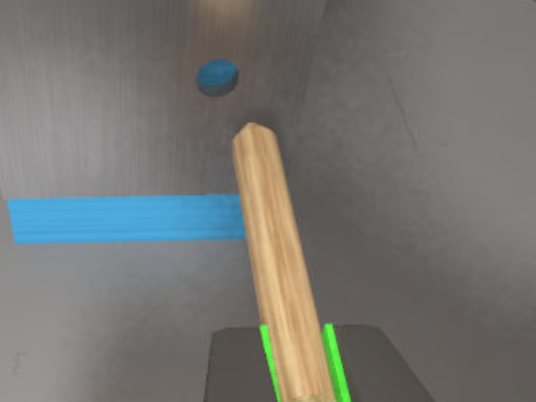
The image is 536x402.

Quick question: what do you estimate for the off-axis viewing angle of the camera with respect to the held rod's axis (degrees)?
39

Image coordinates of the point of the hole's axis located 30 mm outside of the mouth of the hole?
[239, 208]

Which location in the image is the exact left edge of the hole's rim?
[196, 84]

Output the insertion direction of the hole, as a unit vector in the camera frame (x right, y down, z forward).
[-0.02, -0.79, 0.61]

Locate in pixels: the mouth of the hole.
[217, 78]

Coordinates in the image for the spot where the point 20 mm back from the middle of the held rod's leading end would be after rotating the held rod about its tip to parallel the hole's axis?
[269, 221]

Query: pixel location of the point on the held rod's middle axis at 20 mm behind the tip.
[269, 221]

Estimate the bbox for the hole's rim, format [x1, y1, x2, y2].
[195, 59, 239, 97]

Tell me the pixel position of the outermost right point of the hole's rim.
[239, 73]

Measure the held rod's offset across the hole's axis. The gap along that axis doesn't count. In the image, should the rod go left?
Yes

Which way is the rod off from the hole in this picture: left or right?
right

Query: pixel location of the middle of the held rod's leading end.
[250, 127]

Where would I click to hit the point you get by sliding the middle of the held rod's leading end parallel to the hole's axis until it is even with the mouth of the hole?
[240, 76]

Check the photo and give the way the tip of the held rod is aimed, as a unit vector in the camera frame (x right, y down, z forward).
[-0.02, -0.79, 0.61]

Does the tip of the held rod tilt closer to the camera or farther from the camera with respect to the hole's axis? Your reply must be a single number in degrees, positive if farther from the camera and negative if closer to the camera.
0

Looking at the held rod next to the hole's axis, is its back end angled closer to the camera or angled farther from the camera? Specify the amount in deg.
0°
